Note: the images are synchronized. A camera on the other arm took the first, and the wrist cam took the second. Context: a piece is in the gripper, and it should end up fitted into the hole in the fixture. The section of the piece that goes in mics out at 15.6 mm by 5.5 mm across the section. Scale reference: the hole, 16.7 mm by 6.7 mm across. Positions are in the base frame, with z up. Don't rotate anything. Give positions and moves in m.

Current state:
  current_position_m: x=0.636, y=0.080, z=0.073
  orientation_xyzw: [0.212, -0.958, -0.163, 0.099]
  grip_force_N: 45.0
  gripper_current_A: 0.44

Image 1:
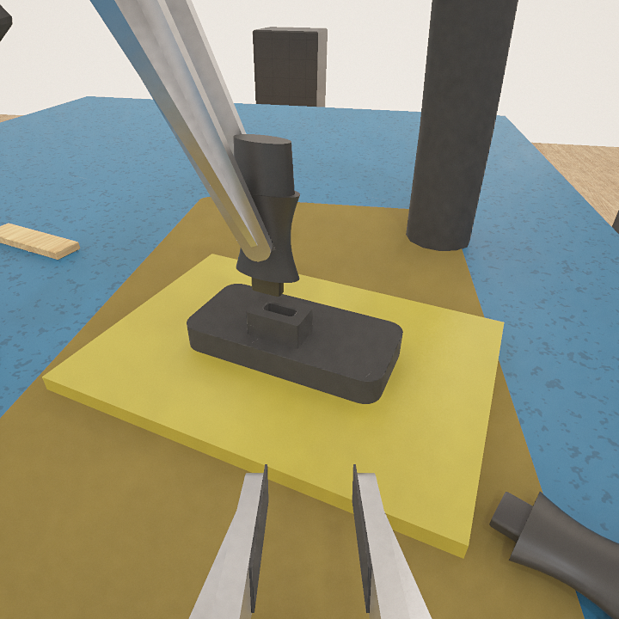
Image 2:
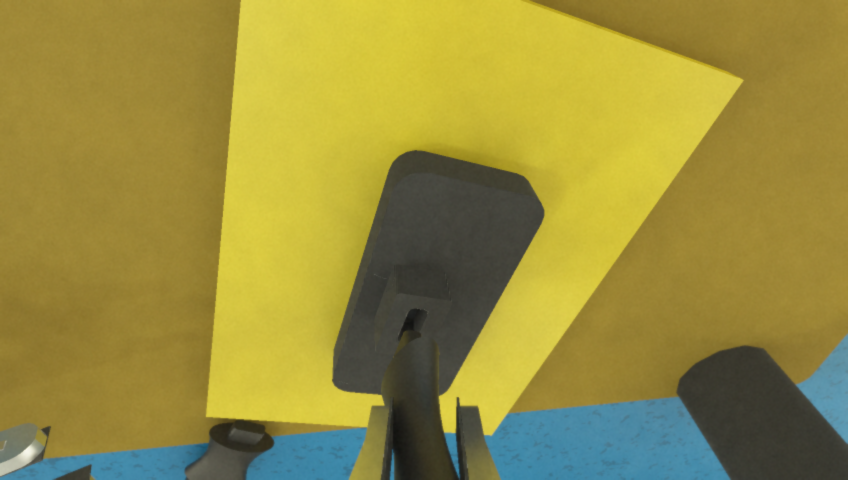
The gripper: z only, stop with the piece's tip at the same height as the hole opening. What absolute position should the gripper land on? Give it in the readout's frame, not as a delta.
x=0.636, y=0.080, z=0.061
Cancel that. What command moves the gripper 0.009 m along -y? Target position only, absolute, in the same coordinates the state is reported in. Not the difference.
x=0.636, y=0.071, z=0.073
